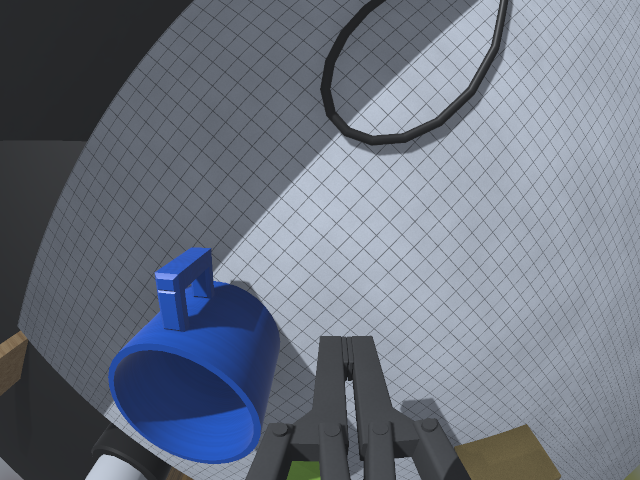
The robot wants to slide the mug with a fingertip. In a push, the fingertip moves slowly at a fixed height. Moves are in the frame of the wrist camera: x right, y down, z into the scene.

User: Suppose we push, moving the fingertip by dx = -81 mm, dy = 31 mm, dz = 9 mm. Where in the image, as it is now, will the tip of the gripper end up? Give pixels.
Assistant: (181, 390)

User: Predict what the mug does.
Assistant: It slides along with almost no turn.
